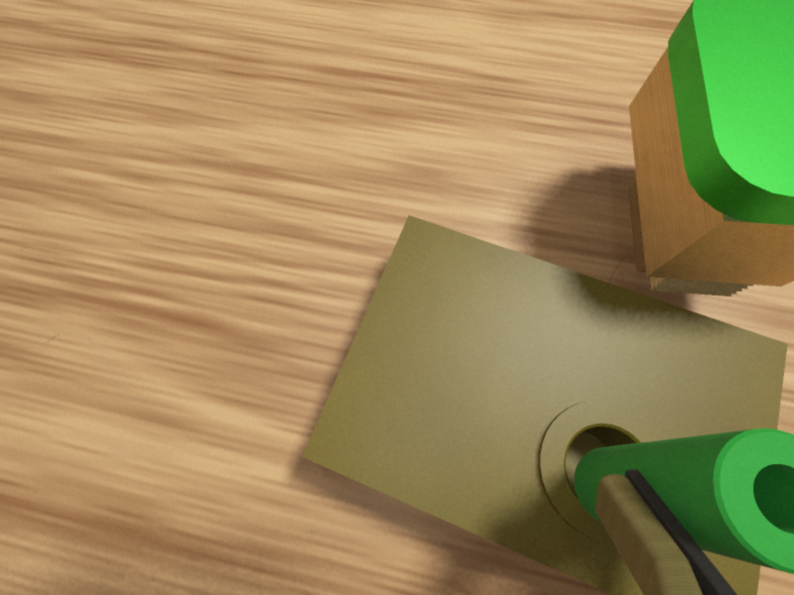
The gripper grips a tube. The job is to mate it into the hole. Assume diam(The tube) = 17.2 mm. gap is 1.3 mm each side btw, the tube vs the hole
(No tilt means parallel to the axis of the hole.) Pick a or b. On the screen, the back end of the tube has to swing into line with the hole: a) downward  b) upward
a

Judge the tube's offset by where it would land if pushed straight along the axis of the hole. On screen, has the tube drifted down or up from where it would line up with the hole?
Down
